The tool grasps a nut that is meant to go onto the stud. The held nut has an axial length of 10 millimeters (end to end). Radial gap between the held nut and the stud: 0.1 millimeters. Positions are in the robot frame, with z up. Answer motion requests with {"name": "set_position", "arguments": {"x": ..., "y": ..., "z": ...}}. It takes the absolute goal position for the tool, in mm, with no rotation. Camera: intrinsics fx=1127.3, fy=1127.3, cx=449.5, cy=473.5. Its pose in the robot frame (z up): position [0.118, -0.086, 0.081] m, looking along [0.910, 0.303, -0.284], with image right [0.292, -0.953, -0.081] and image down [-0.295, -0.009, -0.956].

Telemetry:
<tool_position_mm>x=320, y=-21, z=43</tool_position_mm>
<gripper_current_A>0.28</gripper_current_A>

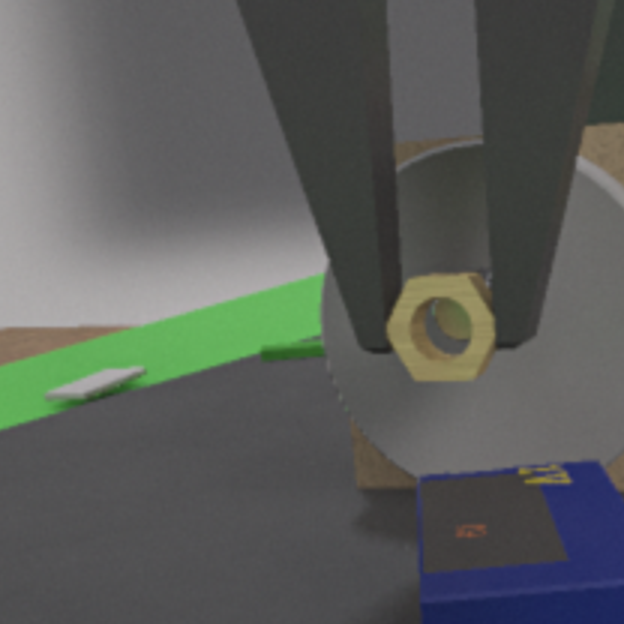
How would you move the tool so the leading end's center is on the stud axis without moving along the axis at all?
{"name": "set_position", "arguments": {"x": 320, "y": -21, "z": 45}}
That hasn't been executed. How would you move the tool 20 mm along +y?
{"name": "set_position", "arguments": {"x": 320, "y": -1, "z": 43}}
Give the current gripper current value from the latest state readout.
0.28 A
